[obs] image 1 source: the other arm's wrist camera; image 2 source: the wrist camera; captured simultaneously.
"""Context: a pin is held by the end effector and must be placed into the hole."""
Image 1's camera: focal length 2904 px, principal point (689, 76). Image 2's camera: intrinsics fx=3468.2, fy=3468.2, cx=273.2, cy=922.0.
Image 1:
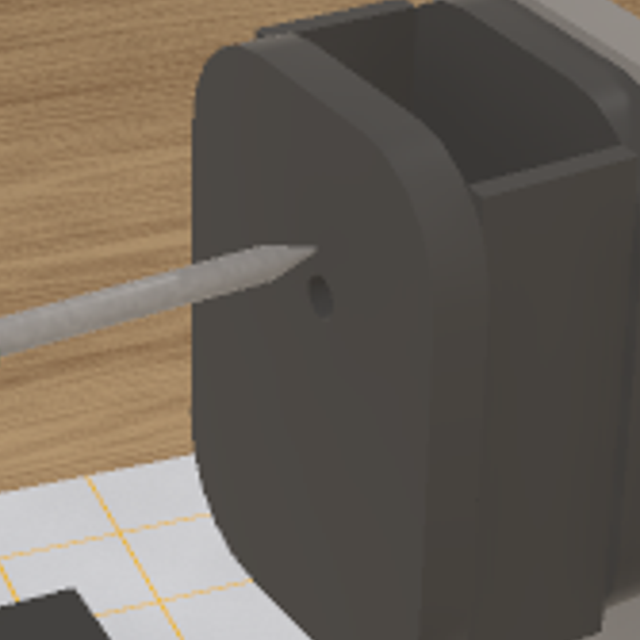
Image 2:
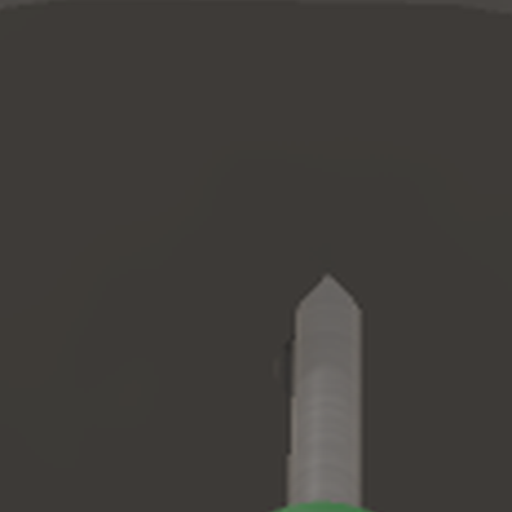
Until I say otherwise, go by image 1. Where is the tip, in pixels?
(314, 249)
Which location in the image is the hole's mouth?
(320, 296)
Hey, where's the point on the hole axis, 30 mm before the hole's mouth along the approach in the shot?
(64, 368)
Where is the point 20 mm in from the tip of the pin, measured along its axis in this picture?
(144, 297)
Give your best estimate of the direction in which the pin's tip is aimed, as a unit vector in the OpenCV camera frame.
[0.80, -0.21, 0.56]
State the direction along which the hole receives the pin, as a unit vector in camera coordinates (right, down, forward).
[0.79, -0.20, 0.57]
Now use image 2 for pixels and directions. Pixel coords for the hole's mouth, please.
(317, 368)
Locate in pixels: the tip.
(328, 280)
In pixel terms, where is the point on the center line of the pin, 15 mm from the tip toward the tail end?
(326, 387)
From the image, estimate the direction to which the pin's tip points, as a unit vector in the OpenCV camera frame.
[0.02, -0.56, 0.83]
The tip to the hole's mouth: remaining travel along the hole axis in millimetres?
1.2 mm
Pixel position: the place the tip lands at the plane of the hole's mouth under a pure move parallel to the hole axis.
(328, 272)
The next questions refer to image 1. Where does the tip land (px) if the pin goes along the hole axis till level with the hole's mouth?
(324, 247)
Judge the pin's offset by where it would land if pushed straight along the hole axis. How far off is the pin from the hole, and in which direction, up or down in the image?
5.0 mm up
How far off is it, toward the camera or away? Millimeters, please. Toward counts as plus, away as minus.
+3.9 mm
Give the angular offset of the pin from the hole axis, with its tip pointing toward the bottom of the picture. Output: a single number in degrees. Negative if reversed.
0
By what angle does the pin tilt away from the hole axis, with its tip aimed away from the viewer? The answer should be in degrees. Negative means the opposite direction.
-1
